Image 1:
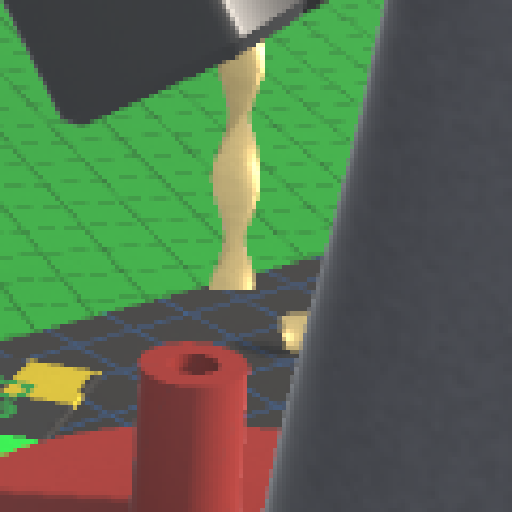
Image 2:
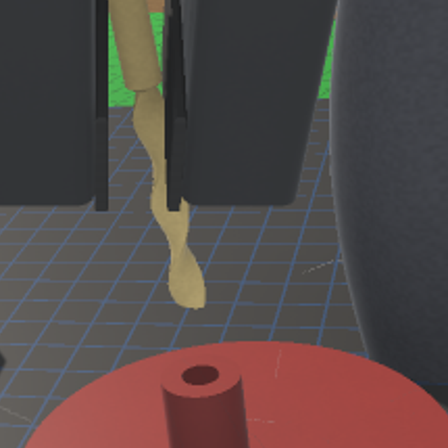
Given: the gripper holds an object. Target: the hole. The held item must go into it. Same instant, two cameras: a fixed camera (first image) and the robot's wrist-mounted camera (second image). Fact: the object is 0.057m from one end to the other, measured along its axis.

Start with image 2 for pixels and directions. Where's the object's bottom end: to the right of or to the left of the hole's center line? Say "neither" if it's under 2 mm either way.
neither

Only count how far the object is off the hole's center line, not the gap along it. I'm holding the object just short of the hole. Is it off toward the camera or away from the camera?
It's off away from the camera.

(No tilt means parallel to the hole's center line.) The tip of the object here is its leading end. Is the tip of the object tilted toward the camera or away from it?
away
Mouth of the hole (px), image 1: (193, 364)
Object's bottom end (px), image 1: (232, 287)
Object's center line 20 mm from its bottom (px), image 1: (240, 80)
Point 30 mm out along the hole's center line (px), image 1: (211, 65)
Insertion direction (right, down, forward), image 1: [-0.06, 0.99, 0.13]
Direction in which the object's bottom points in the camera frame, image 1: [-0.04, 1.00, 0.03]
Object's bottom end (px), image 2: (189, 302)
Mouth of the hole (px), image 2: (200, 375)
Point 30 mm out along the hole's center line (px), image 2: (174, 160)
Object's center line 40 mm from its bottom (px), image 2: (130, 17)
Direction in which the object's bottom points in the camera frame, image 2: [0.21, 0.91, 0.36]
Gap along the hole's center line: 8.7 mm
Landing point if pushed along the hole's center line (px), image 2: (196, 361)
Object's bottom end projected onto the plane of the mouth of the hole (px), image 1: (226, 373)
